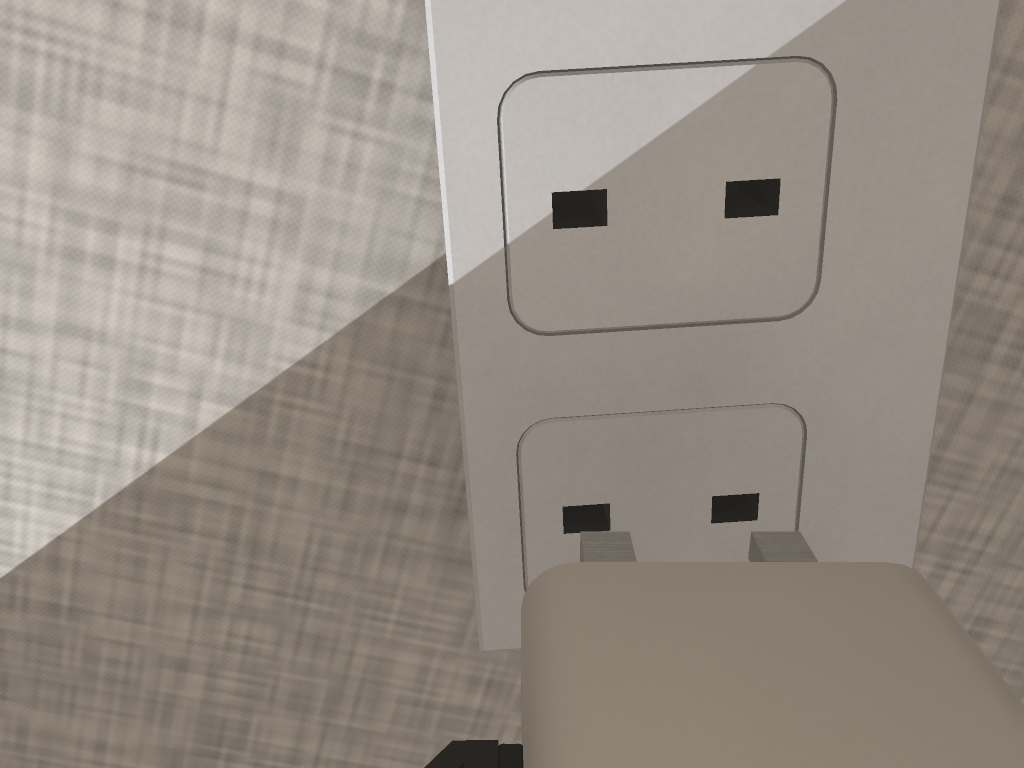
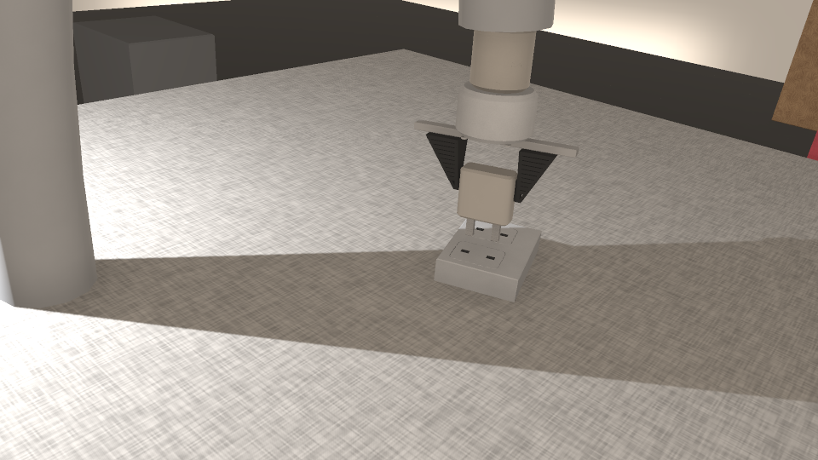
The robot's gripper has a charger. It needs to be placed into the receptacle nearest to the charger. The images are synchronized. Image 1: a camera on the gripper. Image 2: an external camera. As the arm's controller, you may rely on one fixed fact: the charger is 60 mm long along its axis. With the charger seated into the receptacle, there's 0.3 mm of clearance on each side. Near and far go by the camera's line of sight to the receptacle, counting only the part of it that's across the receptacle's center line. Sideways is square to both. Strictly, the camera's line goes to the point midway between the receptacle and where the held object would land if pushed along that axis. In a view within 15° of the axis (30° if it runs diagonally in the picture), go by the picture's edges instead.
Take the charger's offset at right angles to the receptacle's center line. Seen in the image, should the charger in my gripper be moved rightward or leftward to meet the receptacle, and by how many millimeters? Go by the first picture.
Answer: Leftward, 2.0 mm
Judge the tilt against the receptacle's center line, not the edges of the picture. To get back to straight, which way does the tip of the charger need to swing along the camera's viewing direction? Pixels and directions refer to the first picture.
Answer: Toward the camera
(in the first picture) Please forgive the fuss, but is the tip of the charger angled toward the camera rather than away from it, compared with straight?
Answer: No
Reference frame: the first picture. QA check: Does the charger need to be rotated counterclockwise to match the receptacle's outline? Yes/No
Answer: Yes
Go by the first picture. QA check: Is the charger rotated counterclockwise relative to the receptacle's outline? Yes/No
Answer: No
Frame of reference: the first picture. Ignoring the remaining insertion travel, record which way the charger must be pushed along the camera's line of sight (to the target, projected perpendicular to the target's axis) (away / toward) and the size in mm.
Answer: Away, 3.6 mm
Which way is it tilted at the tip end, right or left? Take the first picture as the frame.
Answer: right
